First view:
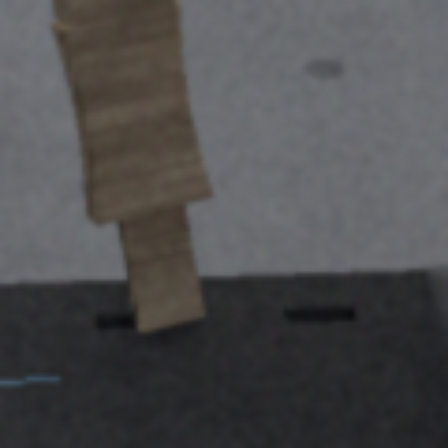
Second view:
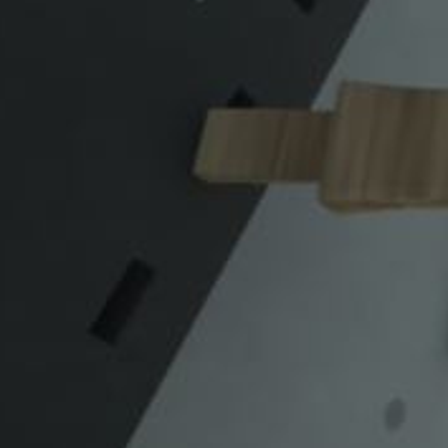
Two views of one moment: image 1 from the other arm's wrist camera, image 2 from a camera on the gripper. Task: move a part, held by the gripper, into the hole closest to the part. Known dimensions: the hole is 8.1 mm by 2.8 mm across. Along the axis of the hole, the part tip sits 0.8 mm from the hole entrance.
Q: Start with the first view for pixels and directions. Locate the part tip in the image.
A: (170, 321)
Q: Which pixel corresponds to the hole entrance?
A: (130, 319)
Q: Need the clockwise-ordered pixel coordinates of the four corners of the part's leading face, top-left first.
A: (136, 326), (199, 310), (205, 316), (141, 332)
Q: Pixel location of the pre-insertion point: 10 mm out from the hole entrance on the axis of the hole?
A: (129, 249)
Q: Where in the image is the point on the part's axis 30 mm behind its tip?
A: (125, 72)
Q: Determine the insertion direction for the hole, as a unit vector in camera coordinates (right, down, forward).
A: [0.02, 0.84, 0.54]
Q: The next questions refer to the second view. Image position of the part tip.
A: (207, 144)
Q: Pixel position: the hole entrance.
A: (233, 121)
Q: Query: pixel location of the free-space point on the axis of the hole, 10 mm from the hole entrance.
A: (302, 116)
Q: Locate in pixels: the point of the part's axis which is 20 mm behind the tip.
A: (393, 147)
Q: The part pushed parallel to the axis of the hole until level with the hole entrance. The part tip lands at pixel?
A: (201, 145)
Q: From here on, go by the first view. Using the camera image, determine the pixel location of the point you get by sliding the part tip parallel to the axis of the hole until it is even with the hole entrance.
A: (170, 327)
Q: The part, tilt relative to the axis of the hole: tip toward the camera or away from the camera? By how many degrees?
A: toward, 18°
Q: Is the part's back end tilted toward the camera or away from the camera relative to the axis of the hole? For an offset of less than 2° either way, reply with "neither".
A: away
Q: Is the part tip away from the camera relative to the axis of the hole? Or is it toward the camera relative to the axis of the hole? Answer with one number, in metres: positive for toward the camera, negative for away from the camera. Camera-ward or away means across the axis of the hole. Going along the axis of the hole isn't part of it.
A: +0.0015
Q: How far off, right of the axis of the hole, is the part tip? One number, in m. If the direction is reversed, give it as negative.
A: +0.0047
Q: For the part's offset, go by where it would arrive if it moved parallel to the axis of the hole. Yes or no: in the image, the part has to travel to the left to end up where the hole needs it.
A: Yes
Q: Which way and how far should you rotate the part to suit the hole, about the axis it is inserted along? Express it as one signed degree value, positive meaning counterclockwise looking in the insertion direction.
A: -14°
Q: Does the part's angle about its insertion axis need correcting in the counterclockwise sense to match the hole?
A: No.
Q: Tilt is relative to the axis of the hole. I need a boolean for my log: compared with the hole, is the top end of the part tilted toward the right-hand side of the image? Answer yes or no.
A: no
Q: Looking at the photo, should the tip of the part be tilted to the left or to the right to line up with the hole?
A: To the left.
